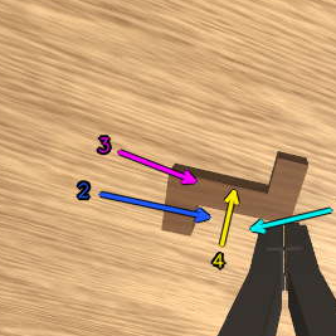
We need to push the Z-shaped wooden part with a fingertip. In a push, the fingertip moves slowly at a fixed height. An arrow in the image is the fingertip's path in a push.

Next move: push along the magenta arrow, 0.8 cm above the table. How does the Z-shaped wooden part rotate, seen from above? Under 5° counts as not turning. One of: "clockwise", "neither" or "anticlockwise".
neither
